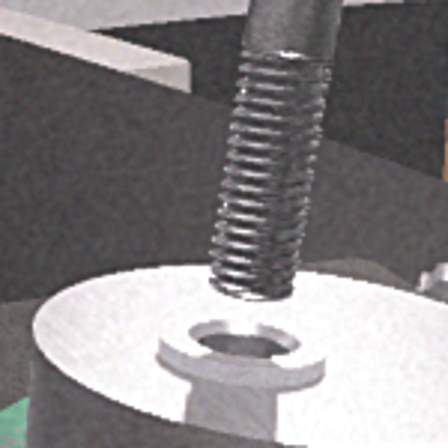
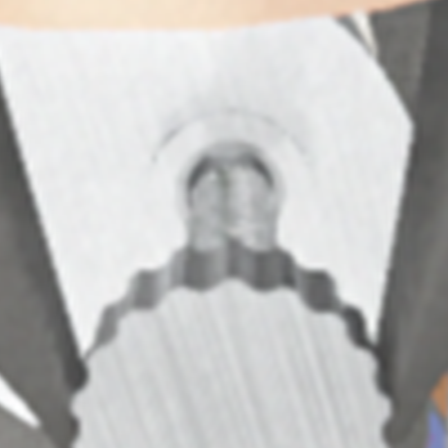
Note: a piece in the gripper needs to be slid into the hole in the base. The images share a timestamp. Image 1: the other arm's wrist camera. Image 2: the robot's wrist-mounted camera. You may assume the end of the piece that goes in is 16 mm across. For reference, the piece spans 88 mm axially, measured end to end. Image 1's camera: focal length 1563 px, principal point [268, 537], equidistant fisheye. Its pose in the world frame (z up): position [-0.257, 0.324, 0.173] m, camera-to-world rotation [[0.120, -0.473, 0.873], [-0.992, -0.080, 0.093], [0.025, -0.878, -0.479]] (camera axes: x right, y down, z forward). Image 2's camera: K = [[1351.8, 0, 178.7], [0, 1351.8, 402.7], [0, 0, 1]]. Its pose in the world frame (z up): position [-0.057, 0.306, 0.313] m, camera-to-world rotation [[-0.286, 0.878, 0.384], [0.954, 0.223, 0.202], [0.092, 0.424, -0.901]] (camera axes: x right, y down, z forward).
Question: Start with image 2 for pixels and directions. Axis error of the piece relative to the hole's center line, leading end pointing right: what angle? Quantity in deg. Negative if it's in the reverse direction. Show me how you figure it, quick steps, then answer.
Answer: Leading end at [232, 207]
50 mm back along its center line: [231, 312]
If it were straight, that would be at [241, 318]
The difference has a component of 9.4 px left
At about 6.87 px/mm, that's 9.4 / 6.87 = 1.4 mm
Its tail end leans asin(1.4 / 50) = 2° that way, so its leading end points right
=> 2
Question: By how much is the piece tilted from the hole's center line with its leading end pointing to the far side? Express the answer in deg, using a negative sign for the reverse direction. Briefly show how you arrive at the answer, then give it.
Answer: Leading end at [232, 207]
50 mm back along its center line: [231, 312]
If it were straight, that would be at [241, 318]
The difference has a component of 7.2 px to the near side
At about 6.3 px/mm, that's 7.2 / 6.3 = 1.1 mm
Its tail end leans asin(1.1 / 50) = 1° that way, so its leading end points to the far side
=> 1
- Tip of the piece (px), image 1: [250, 289]
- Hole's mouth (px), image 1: [244, 337]
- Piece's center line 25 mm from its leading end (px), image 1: [271, 153]
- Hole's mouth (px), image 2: [229, 194]
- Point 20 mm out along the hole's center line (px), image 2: [232, 231]
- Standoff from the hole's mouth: 9.4 mm
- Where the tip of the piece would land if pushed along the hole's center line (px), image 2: [230, 190]
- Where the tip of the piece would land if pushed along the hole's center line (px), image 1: [244, 339]
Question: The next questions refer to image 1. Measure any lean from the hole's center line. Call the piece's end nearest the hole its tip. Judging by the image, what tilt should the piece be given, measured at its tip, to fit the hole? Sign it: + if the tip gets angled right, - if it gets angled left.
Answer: 2°
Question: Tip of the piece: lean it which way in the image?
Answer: Right
